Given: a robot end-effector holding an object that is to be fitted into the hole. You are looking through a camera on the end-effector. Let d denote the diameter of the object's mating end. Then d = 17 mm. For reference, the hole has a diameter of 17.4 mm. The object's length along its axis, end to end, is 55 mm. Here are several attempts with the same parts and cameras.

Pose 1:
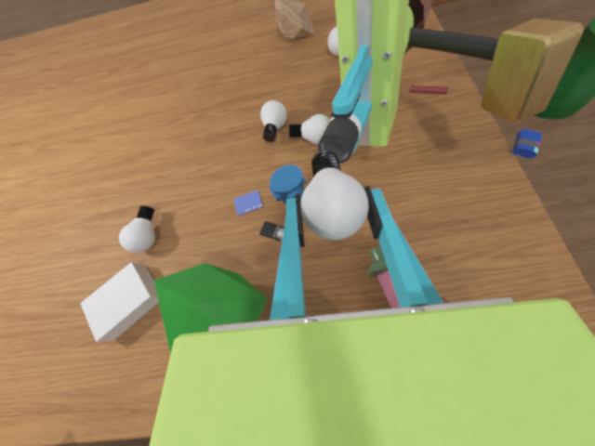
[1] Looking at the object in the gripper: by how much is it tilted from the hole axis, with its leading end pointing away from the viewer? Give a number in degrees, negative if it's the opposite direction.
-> +11

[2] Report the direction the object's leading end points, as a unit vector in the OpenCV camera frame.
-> [-0.07, -0.80, 0.60]

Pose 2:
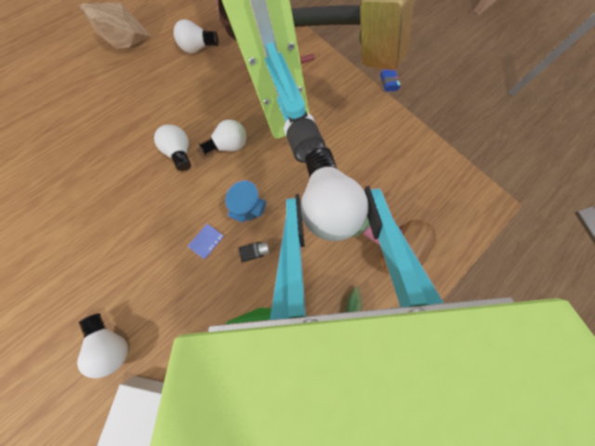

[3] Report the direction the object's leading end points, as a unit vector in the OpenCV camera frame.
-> [-0.19, -0.87, 0.46]

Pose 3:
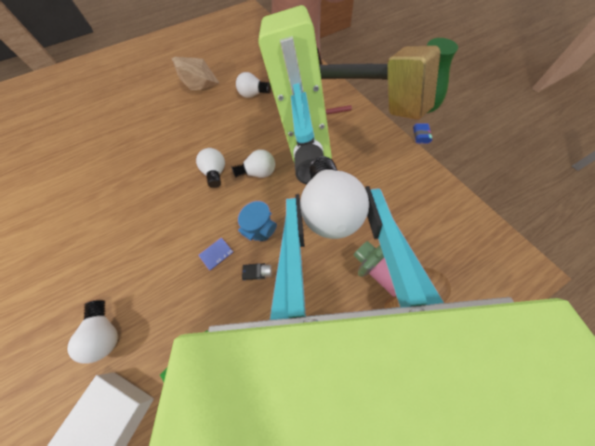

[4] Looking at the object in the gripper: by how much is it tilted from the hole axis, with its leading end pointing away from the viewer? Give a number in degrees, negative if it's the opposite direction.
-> +6

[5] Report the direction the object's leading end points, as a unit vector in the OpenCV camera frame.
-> [-0.10, -0.70, 0.71]

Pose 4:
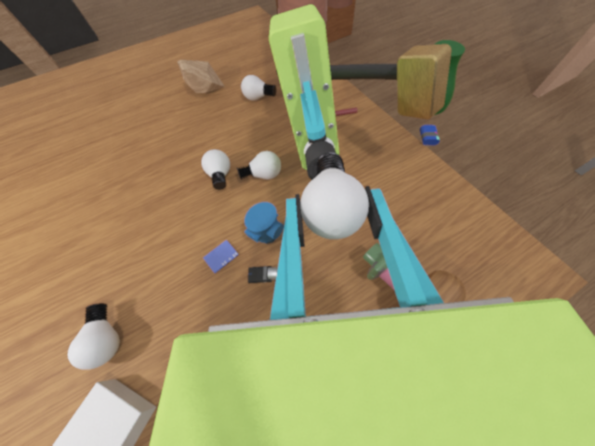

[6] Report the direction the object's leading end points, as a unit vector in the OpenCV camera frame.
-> [0.03, -0.76, 0.65]
